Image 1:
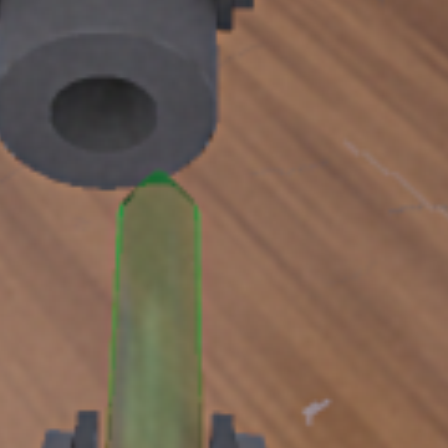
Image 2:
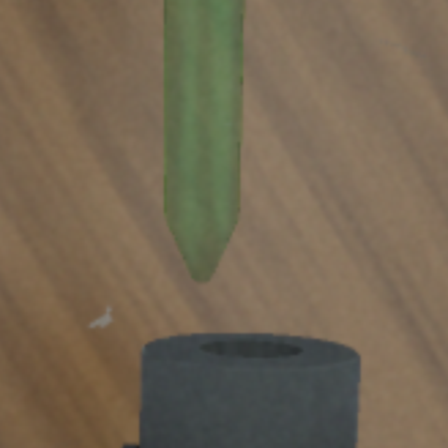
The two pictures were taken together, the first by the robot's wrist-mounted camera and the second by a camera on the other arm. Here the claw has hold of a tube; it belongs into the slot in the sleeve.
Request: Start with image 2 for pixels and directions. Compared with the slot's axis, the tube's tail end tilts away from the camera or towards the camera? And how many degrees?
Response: 15° towards
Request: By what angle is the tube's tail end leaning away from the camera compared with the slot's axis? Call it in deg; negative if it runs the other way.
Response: -15
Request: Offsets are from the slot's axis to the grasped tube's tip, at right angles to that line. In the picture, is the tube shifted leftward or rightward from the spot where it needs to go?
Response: It's shifted leftward.
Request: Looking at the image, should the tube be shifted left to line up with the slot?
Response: No
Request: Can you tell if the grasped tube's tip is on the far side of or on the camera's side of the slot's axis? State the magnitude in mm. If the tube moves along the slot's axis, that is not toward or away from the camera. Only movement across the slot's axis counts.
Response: 2.2 mm to the far side
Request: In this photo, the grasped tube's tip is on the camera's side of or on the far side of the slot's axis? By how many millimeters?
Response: 2.2 mm to the far side
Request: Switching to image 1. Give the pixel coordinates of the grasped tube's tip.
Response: [159, 178]
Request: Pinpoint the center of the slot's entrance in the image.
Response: [103, 115]
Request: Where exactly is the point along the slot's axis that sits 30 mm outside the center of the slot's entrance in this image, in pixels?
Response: [95, 340]
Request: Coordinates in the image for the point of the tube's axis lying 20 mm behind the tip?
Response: [157, 292]
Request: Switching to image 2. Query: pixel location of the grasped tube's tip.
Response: [201, 279]
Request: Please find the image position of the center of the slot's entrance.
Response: [251, 348]
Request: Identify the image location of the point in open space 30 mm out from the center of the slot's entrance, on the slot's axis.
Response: [260, 76]
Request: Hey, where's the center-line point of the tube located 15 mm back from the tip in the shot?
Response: [202, 149]
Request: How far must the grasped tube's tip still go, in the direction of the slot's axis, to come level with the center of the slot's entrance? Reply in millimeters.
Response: 7.4 mm
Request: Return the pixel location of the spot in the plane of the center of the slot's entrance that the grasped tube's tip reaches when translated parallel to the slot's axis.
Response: [199, 344]
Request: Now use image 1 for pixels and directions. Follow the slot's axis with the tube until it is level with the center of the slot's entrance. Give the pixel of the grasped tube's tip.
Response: [159, 127]
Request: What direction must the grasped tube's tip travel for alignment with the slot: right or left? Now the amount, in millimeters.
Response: 6.0 mm left
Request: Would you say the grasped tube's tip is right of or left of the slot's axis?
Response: right
